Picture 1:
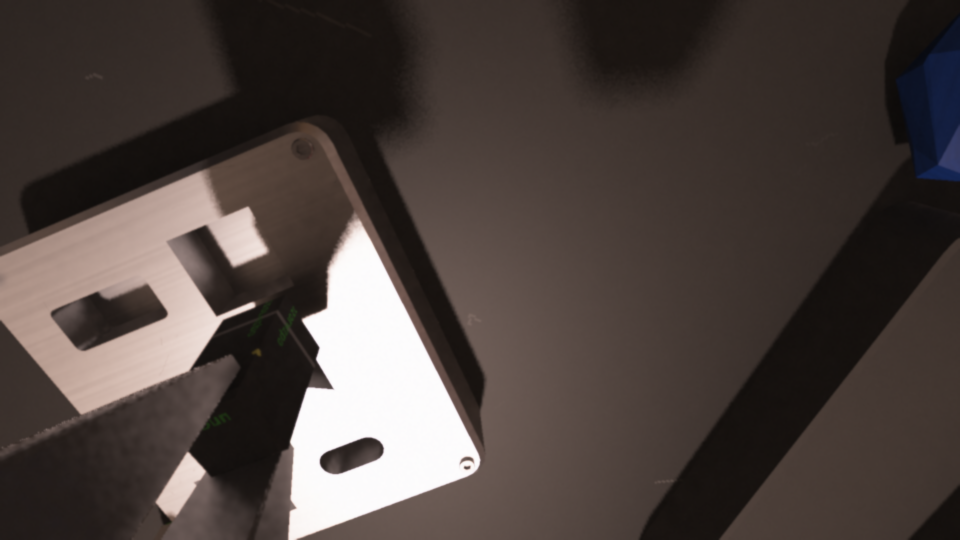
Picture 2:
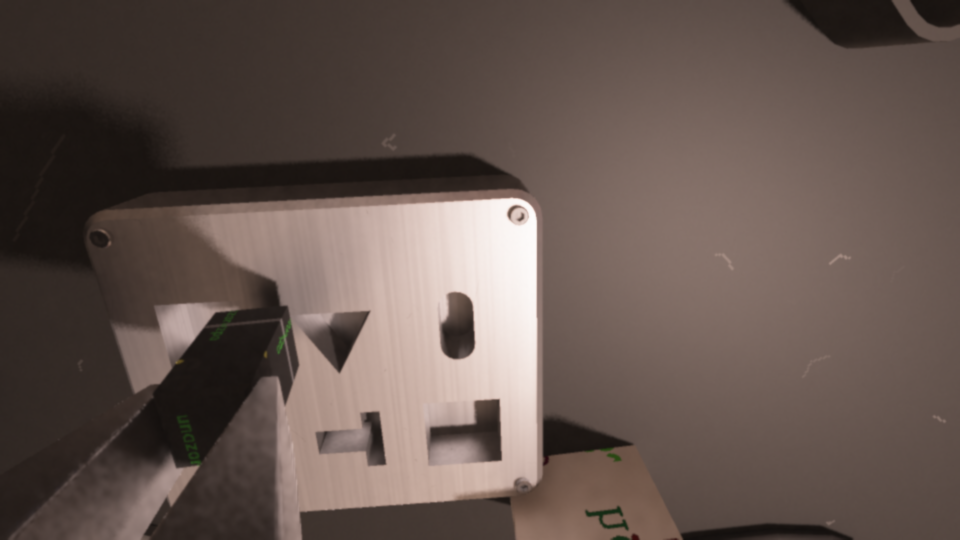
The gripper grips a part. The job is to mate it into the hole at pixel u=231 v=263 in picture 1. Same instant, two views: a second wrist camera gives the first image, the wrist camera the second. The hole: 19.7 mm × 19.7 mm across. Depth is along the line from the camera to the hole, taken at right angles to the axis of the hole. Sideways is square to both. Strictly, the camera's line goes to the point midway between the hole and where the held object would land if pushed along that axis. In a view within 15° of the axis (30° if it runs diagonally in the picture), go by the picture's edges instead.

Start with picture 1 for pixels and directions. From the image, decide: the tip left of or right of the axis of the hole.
right
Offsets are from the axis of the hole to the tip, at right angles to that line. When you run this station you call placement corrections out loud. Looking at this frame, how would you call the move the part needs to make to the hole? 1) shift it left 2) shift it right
1
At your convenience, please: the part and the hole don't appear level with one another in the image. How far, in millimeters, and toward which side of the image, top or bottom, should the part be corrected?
Toward the top, 13 mm
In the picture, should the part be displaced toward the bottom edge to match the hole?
No
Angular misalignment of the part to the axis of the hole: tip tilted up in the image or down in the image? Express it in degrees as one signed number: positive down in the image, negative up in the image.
-5
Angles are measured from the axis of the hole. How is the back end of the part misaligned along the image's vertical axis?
Tilted down
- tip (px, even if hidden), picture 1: x=274, y=331
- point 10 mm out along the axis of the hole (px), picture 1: x=213, y=281
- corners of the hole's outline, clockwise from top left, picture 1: x=165, y=241, x=248, y=206, x=294, y=285, x=216, y=317
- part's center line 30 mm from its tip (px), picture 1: x=225, y=432
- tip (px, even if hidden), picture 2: x=259, y=337
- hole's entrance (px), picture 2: x=208, y=341
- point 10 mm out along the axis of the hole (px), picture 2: x=187, y=363
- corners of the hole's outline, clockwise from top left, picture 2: x=153, y=305, x=242, y=300, x=258, y=375, x=175, y=381
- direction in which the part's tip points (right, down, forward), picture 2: [-0.15, -0.35, 0.92]
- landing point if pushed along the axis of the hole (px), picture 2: x=271, y=321
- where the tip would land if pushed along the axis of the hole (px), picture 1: x=284, y=315
